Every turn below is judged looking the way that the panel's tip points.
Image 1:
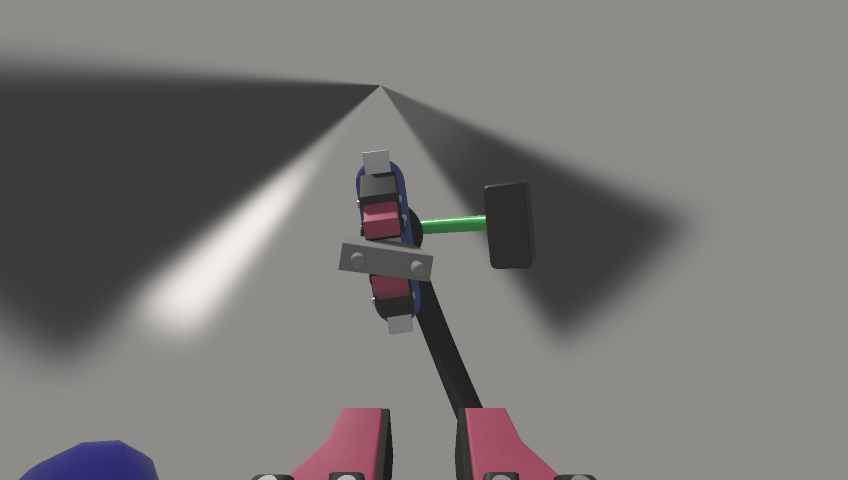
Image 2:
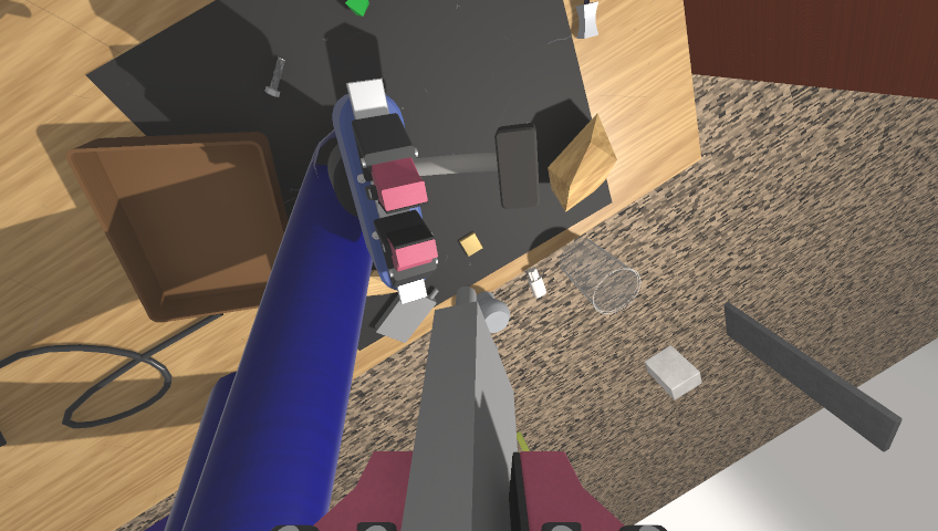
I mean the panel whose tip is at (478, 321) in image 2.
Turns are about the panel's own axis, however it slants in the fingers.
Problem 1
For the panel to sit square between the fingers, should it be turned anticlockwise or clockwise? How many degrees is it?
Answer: clockwise, 17 deg
